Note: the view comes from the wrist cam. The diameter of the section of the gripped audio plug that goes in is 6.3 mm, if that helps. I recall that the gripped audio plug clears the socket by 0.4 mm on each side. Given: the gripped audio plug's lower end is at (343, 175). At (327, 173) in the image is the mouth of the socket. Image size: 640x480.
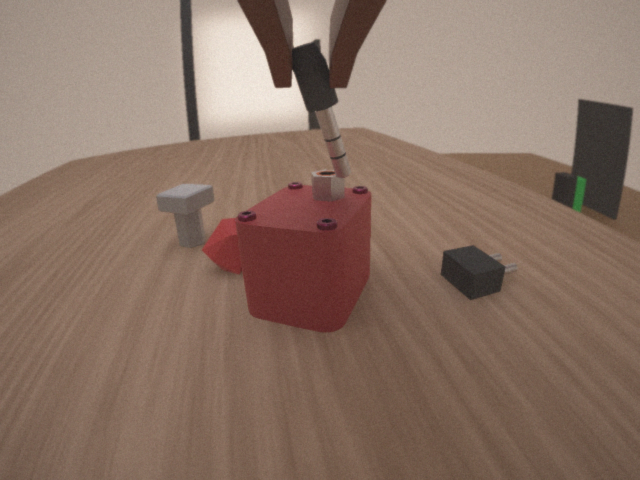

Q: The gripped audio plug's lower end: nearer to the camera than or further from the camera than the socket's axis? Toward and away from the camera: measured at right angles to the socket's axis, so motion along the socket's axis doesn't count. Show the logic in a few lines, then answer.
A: Leading end at (343, 175), socket at (327, 173)
Gap along the axis ≈ 0.9 mm
Pushed straight in, it lands at (344, 177)
Its miss has a component of 4.7 px nearer to the camera
Scale that way ≈ 0.57 px/mm
Offset = 4.7 / 0.57 = 8.2 mm
Answer: nearer
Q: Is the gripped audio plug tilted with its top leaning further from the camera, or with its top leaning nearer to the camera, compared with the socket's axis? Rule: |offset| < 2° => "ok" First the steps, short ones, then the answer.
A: If it were straight, the gripped audio plug would be seen about 77° from end-on
It's seen about 63° from end-on
Its top leans 77 - 63 = 14° nearer to the camera, so its leading end points further from the camera
Answer: nearer
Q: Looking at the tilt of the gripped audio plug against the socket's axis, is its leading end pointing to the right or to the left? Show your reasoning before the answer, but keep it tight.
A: Leading end at (343, 175)
50 mm back along its center line: (305, 53)
If it were straight, that would be at (340, 47)
The difference has a component of 34.3 px to the left
At about 2.81 px/mm, that's 34.3 / 2.81 = 12.2 mm
Its top leans asin(12.2 / 50) = 14° that way, so its leading end points to the right
Answer: right
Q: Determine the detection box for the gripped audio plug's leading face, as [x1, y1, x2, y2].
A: [338, 172, 349, 178]
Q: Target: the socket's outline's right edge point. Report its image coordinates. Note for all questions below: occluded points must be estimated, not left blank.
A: (336, 173)
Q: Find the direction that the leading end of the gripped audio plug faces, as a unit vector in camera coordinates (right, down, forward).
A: [0.29, 0.77, 0.58]
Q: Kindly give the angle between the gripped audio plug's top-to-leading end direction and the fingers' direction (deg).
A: 36°
